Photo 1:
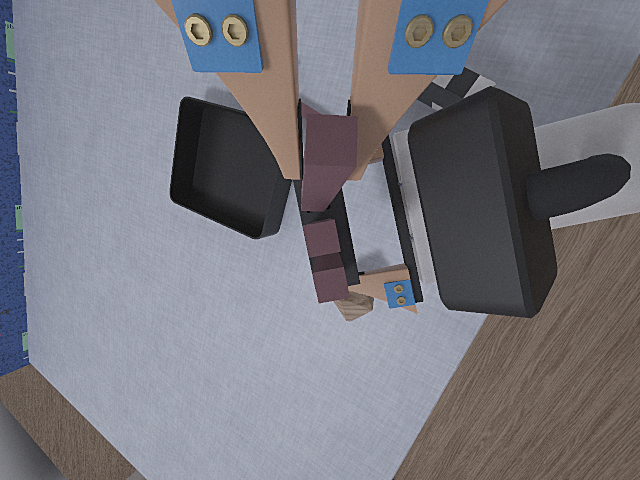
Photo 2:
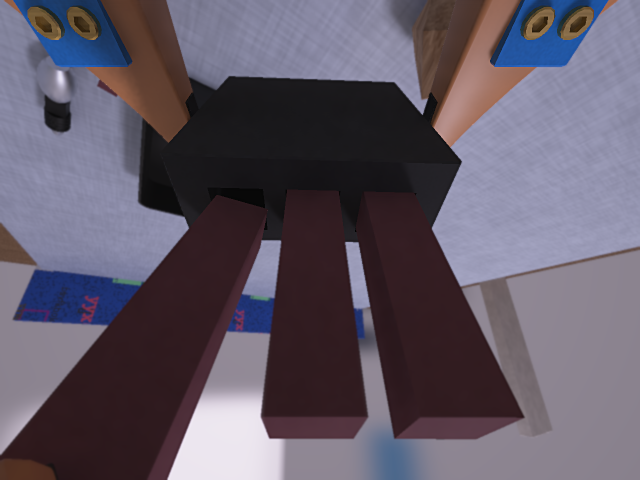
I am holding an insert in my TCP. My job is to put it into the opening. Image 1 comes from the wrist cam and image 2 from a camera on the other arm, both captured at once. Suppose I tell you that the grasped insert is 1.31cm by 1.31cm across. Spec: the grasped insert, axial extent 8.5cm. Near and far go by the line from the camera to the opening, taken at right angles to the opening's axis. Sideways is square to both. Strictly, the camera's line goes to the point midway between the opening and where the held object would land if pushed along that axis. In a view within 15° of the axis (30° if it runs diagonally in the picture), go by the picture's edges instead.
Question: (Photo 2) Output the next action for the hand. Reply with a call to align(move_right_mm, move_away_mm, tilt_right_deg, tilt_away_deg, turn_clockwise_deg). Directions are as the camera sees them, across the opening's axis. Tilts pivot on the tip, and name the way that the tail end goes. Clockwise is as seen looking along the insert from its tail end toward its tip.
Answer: align(-1.1, -1.9, 8, 5, -13)
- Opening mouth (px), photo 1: [316, 198]
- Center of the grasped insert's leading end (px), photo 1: [312, 199]
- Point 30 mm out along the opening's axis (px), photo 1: [314, 194]
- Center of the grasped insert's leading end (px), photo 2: [239, 222]
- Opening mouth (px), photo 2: [239, 210]
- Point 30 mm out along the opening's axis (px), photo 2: [208, 307]
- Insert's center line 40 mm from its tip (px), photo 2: [156, 368]
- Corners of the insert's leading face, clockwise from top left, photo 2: [216, 194], [268, 209], [260, 247], [214, 235]
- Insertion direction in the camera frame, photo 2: [0.00, -0.69, 0.72]
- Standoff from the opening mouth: 2.7 mm
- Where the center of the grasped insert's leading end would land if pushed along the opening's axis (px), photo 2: [241, 216]
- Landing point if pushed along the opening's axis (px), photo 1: [313, 200]
